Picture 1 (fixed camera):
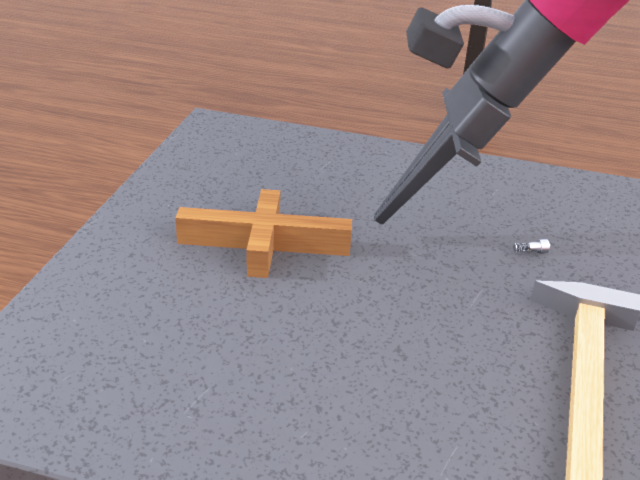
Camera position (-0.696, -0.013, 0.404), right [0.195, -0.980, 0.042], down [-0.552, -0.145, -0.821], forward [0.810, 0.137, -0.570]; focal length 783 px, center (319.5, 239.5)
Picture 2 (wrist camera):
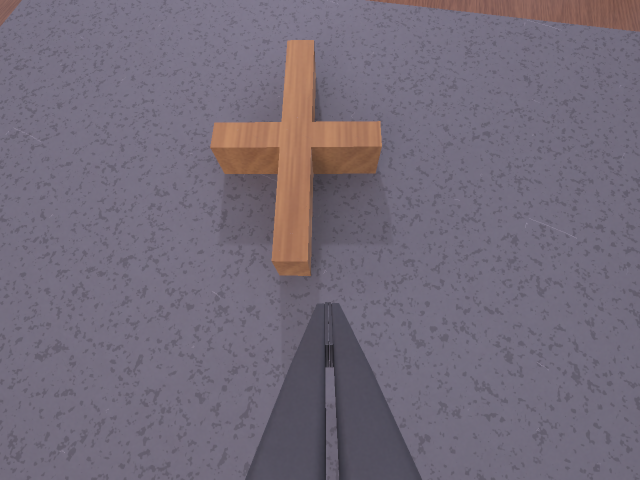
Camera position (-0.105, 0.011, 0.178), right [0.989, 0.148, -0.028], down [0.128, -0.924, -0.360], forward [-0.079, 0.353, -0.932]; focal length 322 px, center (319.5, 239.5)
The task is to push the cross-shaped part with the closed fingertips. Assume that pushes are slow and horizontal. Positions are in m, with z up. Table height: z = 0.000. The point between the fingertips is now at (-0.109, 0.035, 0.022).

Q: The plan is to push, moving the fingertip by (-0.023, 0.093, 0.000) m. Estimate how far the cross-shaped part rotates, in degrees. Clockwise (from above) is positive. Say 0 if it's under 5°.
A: 0
